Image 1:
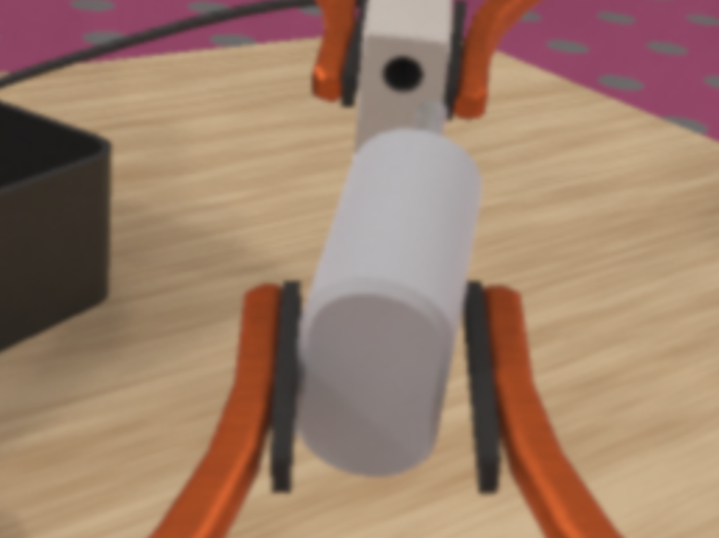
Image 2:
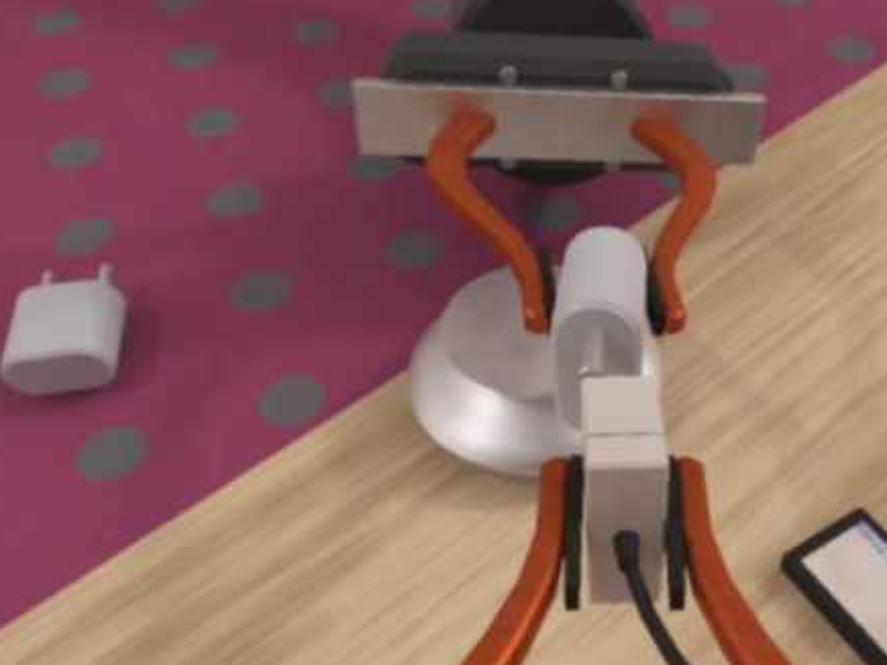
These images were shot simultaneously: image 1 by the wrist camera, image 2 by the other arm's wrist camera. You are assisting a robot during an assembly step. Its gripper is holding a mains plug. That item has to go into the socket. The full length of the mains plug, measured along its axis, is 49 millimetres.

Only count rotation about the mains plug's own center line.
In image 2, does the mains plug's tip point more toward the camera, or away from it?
Toward
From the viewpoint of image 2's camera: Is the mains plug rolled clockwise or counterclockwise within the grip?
Counterclockwise
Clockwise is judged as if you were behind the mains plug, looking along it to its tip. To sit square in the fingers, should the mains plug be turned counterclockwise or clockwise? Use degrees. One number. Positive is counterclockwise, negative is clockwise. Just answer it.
5
